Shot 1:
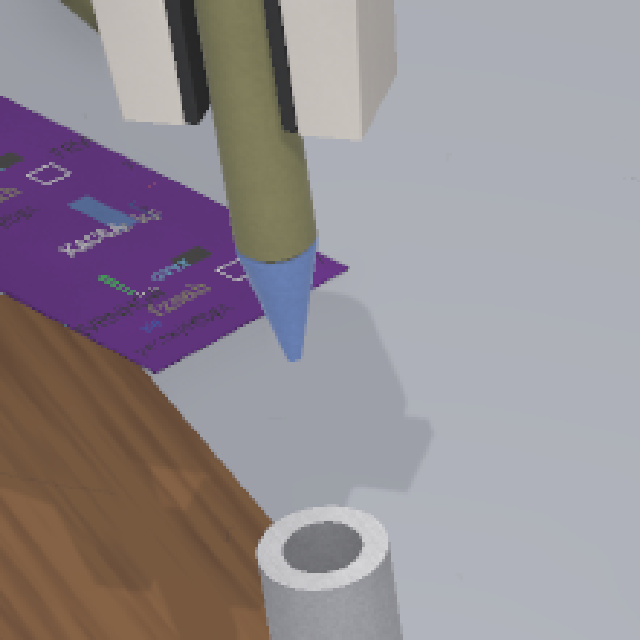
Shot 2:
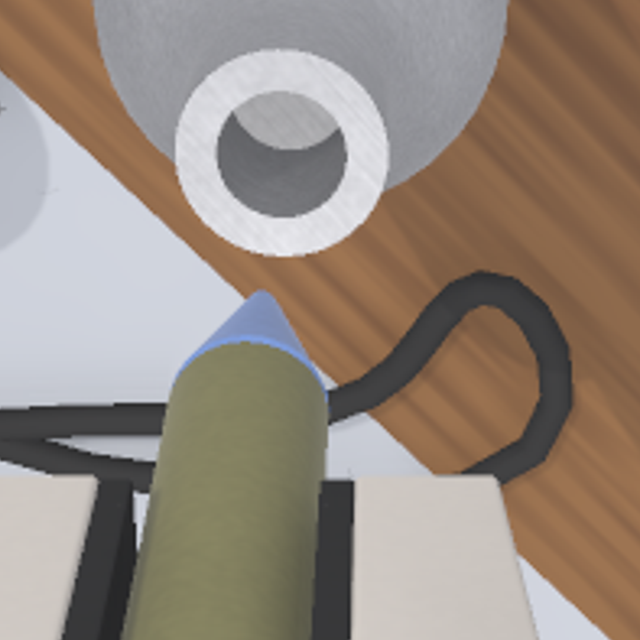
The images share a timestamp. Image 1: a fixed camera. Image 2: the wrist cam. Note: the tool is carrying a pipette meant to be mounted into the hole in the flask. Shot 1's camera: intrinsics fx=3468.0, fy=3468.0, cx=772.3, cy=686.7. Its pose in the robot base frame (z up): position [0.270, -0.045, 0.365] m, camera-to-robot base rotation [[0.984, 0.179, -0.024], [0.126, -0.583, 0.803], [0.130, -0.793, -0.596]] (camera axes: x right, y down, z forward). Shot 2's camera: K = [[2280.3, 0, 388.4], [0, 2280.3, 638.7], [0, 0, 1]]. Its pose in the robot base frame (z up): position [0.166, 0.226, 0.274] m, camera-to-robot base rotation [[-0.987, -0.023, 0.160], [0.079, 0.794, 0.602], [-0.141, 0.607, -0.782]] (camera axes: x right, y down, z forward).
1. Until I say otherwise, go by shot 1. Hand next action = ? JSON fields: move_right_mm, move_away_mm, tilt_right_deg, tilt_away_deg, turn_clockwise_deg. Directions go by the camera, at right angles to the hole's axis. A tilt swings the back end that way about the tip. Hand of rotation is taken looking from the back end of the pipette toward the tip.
{"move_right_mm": -0.1, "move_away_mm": 0.0, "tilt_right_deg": 0, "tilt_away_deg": 0, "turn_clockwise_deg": 0}
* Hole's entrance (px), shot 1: x=322, y=547
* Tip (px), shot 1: x=294, y=356
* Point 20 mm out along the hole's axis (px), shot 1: x=302, y=418
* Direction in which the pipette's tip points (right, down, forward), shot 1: [0.03, 0.74, 0.67]
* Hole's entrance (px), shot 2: x=281, y=155
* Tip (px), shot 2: x=261, y=304
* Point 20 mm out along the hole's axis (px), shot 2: x=269, y=251
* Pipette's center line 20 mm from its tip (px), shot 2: x=245, y=438
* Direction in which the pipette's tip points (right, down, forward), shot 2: [0.00, -0.51, 0.86]
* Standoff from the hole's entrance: 29 mm
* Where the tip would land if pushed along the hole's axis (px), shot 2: x=280, y=156
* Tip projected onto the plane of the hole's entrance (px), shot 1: x=323, y=547
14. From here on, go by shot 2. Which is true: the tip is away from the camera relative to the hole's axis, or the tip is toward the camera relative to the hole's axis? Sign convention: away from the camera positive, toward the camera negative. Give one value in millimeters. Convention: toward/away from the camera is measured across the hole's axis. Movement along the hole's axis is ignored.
0
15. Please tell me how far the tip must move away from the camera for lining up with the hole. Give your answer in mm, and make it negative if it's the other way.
0
